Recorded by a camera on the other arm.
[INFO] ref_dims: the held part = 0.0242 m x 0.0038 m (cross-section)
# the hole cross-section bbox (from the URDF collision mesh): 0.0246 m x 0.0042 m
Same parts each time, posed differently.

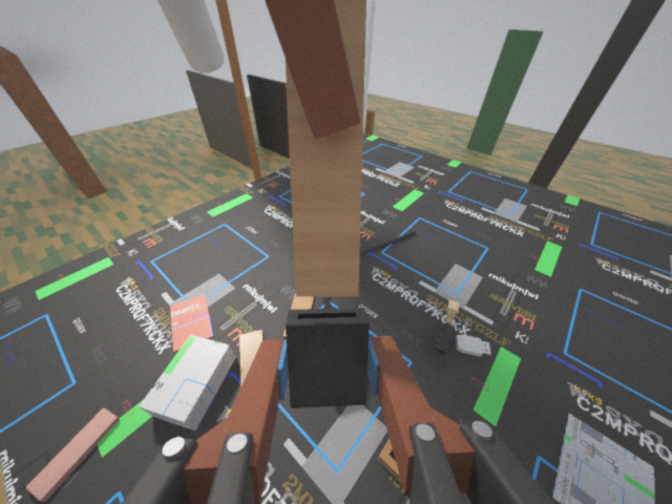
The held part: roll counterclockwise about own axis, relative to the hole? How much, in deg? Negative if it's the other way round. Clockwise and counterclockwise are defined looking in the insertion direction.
-3
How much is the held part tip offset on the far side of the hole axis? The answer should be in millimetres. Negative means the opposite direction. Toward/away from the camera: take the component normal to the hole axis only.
-4
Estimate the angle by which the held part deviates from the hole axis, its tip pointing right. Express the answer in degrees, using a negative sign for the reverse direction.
0
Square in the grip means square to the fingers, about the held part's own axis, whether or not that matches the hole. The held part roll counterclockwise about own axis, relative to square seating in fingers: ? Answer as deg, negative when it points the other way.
-5
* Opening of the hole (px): (327, 315)
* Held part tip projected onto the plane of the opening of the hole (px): (327, 320)
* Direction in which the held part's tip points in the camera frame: [0.00, 0.96, 0.28]

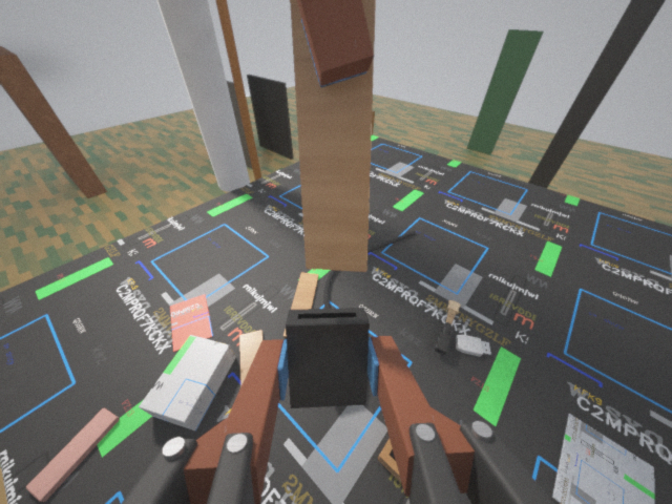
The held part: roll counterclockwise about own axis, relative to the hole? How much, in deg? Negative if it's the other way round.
-12
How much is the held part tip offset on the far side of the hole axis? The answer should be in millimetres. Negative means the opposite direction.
1
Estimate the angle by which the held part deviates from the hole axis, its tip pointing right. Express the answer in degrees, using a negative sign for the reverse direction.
1
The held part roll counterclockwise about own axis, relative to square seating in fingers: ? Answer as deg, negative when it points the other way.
-13
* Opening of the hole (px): (327, 315)
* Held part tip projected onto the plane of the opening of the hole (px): (336, 314)
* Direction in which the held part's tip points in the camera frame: [0.01, 0.93, 0.36]

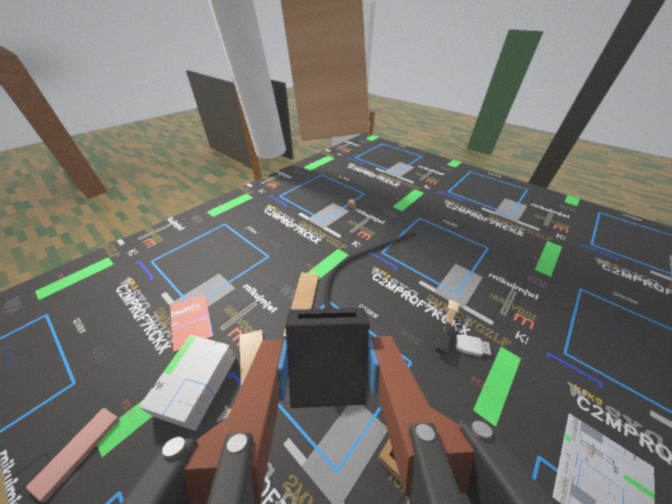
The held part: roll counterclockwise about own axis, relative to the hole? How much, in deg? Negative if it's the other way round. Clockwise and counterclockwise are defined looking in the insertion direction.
-12
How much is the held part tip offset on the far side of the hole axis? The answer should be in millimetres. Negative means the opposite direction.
3
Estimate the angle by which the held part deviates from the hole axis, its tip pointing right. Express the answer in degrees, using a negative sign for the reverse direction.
7
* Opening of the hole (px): (327, 315)
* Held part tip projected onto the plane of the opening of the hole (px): (335, 312)
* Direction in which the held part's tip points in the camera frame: [0.11, 0.91, 0.39]

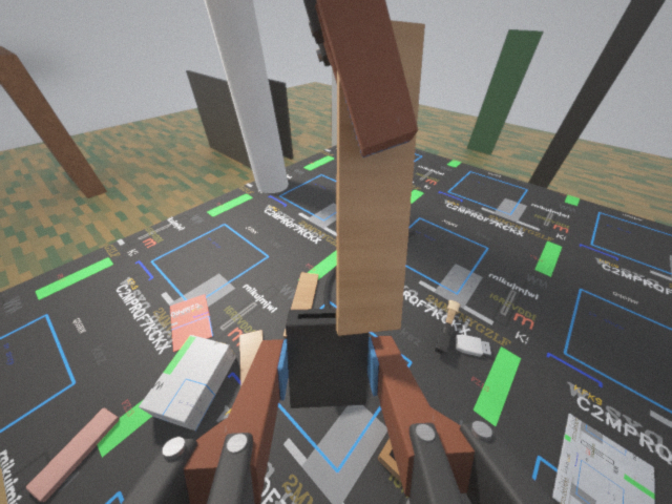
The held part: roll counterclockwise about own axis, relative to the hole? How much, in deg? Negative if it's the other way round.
7
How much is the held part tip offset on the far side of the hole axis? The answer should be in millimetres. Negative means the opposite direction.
-10
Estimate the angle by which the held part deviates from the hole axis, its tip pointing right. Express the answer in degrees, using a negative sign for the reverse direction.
0
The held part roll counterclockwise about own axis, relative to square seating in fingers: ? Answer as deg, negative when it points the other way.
15
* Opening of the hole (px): (327, 315)
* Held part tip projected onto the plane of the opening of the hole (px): (368, 330)
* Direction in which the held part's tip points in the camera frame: [0.00, 0.96, 0.28]

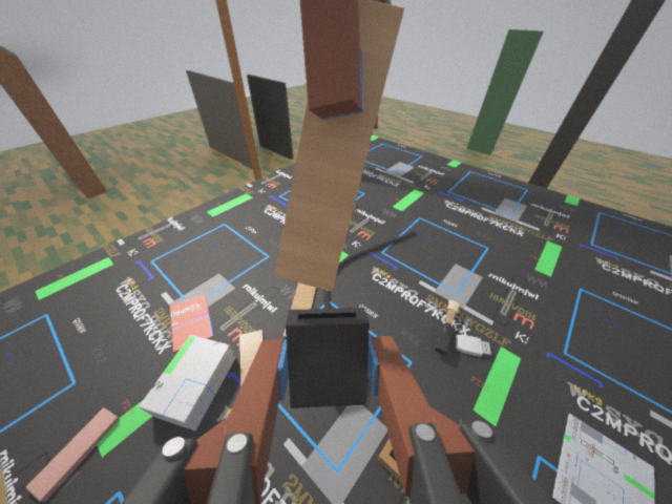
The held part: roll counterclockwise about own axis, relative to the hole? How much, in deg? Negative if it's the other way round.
-9
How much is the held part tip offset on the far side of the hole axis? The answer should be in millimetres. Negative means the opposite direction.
2
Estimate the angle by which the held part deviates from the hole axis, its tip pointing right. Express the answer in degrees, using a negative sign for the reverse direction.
-14
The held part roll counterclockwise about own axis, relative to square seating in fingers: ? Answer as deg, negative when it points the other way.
18
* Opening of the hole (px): (327, 315)
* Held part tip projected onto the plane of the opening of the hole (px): (304, 313)
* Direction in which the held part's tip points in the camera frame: [-0.23, 0.94, 0.26]

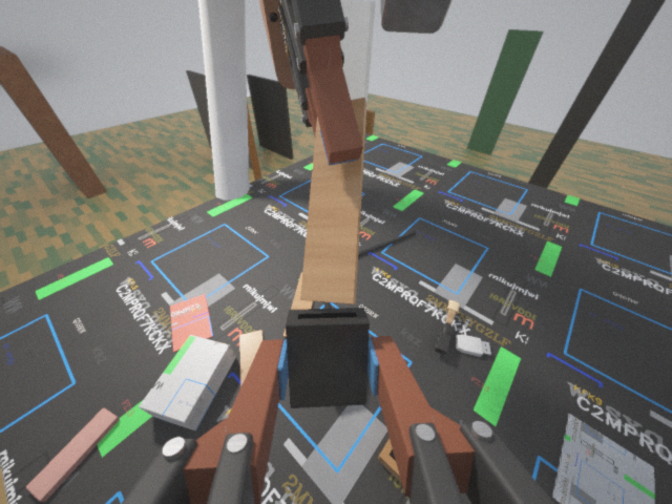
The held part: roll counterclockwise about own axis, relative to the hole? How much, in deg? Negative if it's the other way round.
-23
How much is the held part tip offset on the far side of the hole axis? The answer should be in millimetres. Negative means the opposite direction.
5
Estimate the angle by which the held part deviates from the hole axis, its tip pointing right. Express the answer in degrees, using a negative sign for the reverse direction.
-5
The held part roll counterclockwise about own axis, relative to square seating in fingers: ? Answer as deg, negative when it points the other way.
-23
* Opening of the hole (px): (327, 315)
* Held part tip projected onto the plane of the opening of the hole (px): (327, 310)
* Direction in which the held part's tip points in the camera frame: [-0.07, 0.98, -0.17]

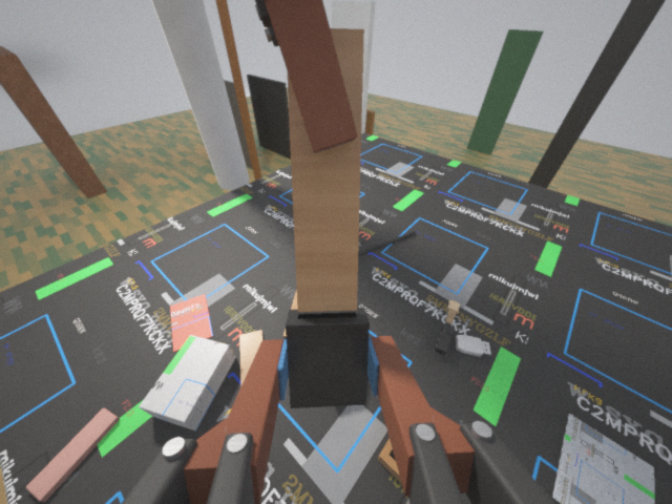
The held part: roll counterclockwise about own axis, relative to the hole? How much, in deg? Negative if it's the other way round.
0
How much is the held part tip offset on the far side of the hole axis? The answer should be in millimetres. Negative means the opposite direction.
0
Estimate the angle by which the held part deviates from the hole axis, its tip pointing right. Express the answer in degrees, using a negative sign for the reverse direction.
0
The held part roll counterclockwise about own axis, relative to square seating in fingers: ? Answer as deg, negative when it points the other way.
0
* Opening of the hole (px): (327, 315)
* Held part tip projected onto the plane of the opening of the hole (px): (327, 315)
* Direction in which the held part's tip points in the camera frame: [0.00, 0.96, 0.28]

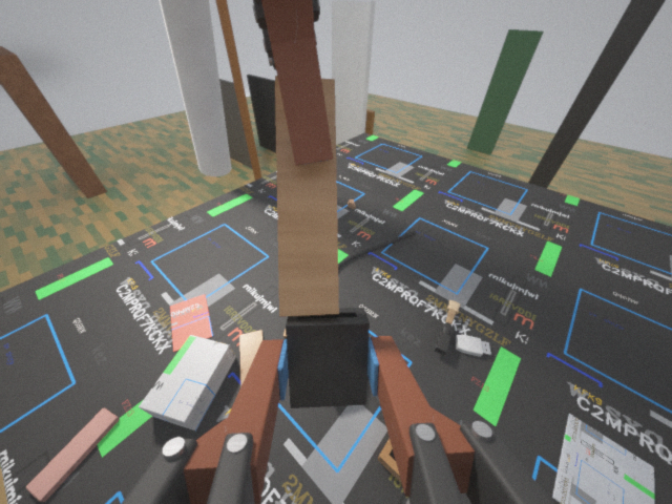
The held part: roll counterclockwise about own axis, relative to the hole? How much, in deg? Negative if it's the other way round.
3
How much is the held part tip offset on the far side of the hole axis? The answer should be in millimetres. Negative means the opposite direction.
-1
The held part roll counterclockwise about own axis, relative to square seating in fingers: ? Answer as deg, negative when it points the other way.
0
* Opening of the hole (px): (327, 315)
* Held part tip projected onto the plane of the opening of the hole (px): (309, 316)
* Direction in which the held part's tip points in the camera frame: [0.02, 1.00, 0.00]
